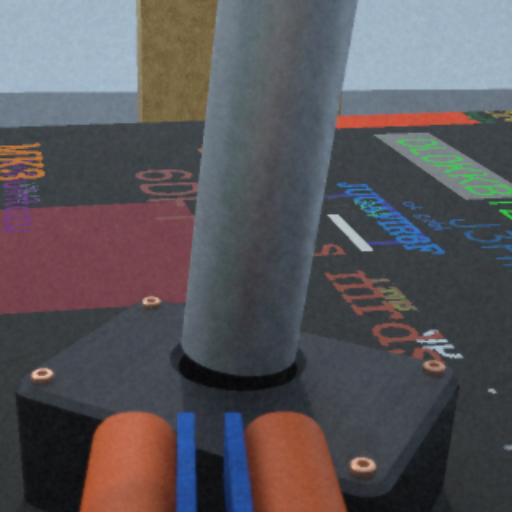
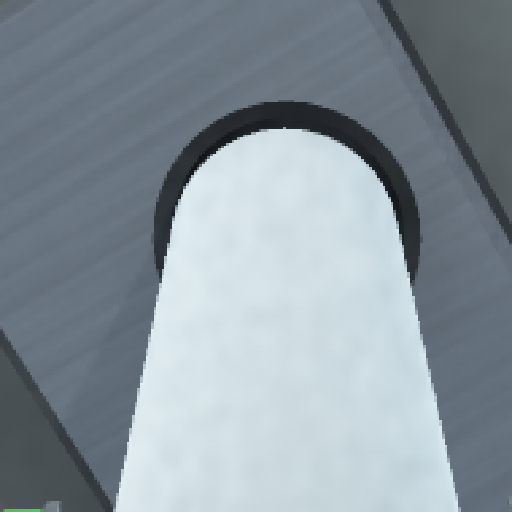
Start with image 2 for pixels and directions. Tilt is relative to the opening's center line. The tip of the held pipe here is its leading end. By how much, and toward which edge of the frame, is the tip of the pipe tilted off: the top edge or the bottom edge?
4° toward the top edge
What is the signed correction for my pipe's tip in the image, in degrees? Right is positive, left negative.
4°
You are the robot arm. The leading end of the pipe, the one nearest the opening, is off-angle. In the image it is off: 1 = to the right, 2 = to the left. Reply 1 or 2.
2
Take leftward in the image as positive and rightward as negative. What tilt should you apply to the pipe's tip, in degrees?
-4°
